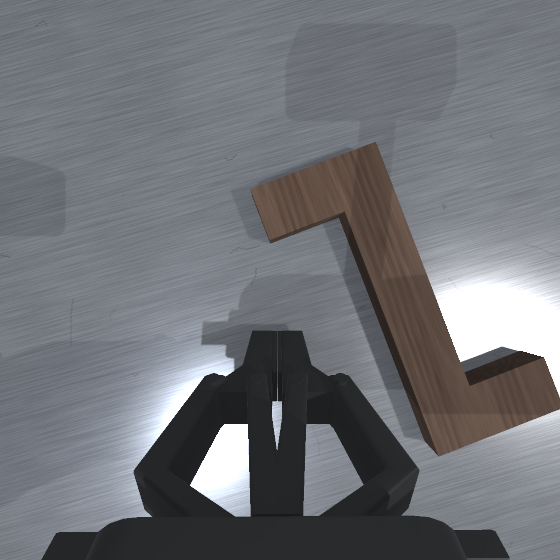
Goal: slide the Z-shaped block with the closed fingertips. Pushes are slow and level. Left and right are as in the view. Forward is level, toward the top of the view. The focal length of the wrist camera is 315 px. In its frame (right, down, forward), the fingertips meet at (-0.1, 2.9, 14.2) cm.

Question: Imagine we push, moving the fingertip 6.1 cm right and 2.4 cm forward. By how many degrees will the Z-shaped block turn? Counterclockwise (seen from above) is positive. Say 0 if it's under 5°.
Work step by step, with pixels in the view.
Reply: The push goes from (277, 344) to (412, 291).
In the view, it goes mostly right.
The center of mass is at (401, 297).
The push's line passes through the center of mass.
Pushing right, through the center of mass, slides it with almost no turn.
Answer: 0

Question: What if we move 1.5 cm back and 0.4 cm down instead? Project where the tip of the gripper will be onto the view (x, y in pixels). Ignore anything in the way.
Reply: (277, 376)
